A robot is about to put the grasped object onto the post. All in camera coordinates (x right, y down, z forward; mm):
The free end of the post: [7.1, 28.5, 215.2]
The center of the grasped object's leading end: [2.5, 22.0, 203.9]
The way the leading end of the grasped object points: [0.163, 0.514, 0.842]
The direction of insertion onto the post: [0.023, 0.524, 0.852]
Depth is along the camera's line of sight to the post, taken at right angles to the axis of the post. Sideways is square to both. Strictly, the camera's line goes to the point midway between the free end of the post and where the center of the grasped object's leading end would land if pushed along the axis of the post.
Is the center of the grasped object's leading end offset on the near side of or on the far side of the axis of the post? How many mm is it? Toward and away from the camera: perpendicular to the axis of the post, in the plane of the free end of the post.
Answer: Near side, 0.4 mm

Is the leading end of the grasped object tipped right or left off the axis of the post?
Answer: Right

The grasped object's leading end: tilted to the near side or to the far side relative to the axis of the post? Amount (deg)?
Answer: Far side, 0.2 degrees

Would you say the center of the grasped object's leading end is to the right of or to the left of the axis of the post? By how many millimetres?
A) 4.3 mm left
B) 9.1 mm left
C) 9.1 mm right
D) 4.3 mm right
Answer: A
